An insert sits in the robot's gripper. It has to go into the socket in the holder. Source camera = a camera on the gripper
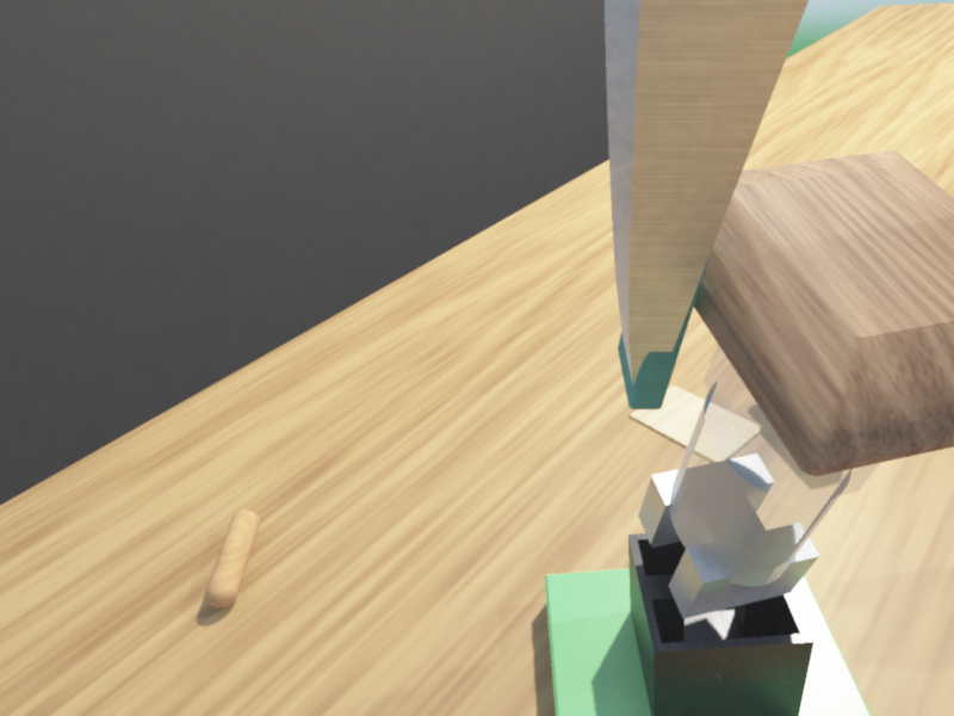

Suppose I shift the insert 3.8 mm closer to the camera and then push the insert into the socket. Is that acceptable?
Not yet. Tilt the insert's top 12° left and 11° farther from the camera, pivoting on its tip. Turn it 13° clockwise, as seen from its top. Then make that move, and guide it straight in.

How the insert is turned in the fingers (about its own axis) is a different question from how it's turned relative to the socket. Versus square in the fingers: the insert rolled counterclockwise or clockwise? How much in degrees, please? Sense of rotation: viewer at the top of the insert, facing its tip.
Counterclockwise, 13°
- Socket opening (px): (712, 582)
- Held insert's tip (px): (709, 555)
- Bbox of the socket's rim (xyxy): [640, 531, 793, 642]
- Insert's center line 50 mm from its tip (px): (775, 432)
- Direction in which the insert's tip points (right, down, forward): [0.00, 0.68, 0.73]
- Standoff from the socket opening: 5.2 mm
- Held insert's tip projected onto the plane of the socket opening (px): (708, 569)
